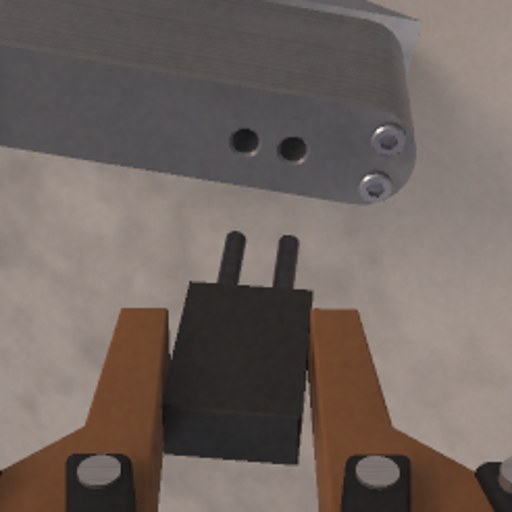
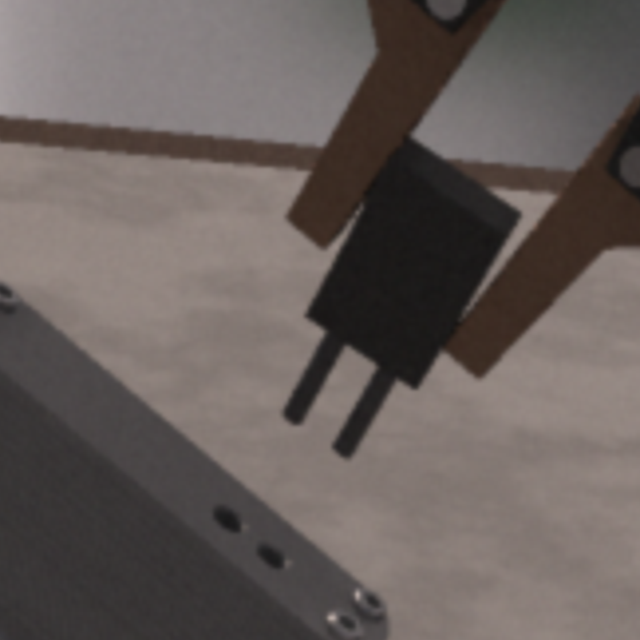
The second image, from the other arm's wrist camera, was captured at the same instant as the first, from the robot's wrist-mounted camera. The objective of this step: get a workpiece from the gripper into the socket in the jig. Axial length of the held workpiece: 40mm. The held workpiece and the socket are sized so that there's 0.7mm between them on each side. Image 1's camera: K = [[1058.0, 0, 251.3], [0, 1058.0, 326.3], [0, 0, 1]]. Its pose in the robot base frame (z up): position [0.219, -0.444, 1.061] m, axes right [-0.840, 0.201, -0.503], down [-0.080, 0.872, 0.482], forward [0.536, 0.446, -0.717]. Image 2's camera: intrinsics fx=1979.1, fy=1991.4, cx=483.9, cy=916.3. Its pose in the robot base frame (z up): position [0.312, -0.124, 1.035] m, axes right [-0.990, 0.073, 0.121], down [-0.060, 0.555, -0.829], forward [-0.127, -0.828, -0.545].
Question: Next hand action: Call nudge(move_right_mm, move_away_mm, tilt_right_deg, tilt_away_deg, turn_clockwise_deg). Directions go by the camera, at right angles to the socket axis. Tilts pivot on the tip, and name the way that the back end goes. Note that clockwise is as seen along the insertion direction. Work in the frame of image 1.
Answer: nudge(0.0, -4.0, 3, -3, 9)
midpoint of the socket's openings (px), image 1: (269, 146)
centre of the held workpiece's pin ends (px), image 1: (262, 241)
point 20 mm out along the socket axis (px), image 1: (264, 212)
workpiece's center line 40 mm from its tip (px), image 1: (230, 437)
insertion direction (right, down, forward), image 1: [0.05, -0.63, 0.78]
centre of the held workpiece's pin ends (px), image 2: (317, 434)
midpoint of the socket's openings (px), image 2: (251, 537)
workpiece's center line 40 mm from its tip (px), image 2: (457, 185)
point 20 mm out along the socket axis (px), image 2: (320, 433)
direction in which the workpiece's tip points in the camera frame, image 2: [-0.48, 0.60, 0.63]
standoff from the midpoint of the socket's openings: 21.8 mm
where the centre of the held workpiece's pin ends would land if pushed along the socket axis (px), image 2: (241, 549)
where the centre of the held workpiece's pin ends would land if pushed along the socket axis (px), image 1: (267, 167)
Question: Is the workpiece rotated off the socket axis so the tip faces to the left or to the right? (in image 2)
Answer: right
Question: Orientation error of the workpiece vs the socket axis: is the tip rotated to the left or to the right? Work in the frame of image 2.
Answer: right
